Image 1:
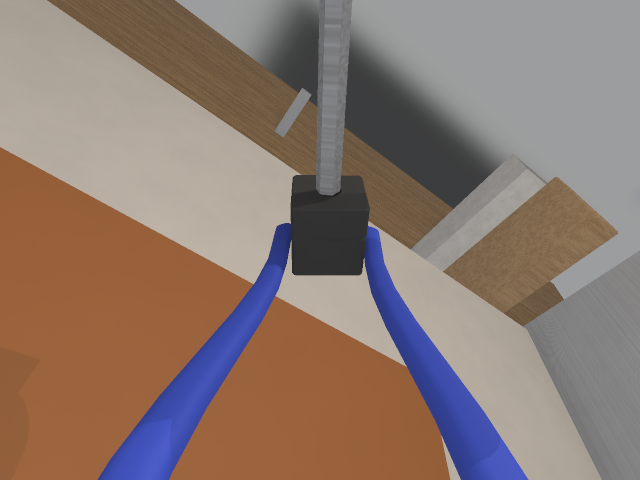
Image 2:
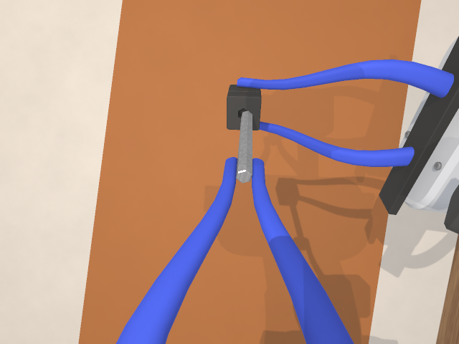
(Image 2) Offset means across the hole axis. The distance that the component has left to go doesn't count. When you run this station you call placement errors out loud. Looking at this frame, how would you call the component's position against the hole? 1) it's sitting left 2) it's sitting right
2

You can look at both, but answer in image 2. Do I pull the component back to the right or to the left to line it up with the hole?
left

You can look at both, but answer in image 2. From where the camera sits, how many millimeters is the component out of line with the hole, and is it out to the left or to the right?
2.0 mm, to the right

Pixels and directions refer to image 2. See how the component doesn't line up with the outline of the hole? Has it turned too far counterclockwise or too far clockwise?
clockwise

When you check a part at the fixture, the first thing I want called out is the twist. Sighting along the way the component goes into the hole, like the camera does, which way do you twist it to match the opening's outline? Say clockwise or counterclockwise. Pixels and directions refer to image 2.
counterclockwise
